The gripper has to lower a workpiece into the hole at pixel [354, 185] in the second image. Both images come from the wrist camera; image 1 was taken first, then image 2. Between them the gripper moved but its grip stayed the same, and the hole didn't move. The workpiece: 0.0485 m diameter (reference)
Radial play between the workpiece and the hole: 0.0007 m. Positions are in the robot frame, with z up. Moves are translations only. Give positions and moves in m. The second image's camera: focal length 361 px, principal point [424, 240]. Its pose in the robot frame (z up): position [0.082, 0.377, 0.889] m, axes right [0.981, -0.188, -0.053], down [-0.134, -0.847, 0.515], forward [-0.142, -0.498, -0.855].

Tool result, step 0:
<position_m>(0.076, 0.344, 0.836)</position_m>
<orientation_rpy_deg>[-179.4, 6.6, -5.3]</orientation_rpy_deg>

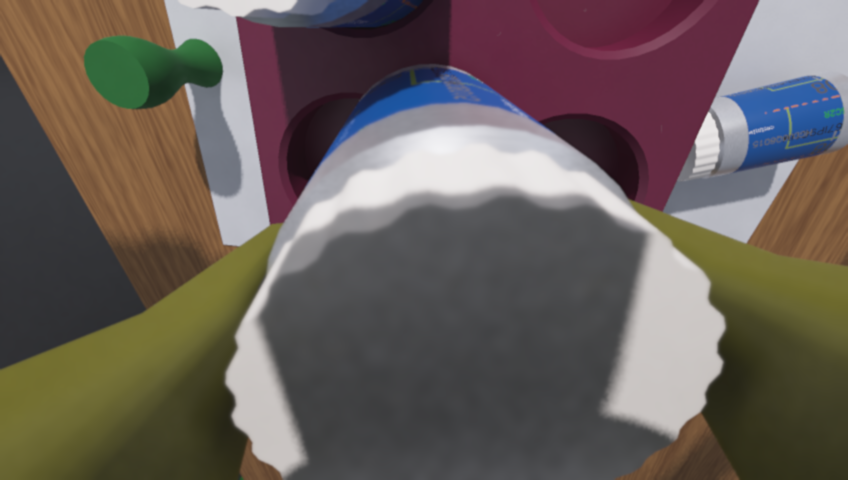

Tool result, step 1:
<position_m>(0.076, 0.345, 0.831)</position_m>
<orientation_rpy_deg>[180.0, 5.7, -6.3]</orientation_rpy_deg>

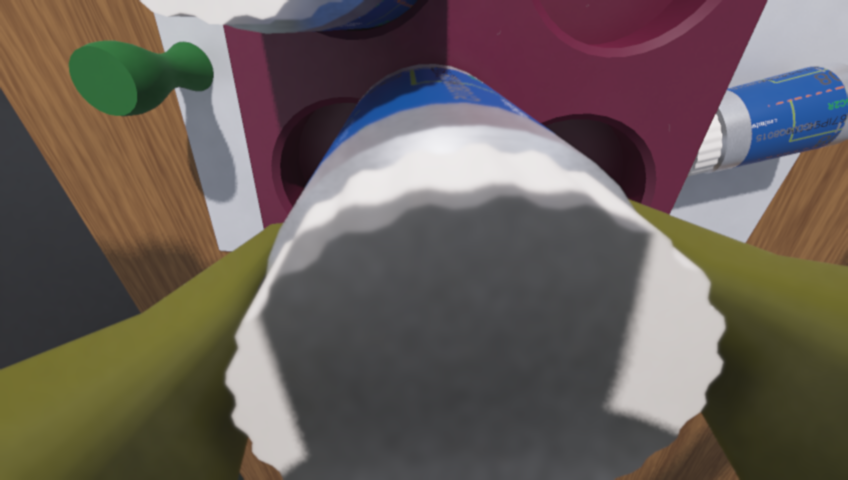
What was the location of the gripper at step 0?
(0.076, 0.344, 0.836)

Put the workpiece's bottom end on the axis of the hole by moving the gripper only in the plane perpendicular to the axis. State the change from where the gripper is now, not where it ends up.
(-0.026, -0.007, 0.000)
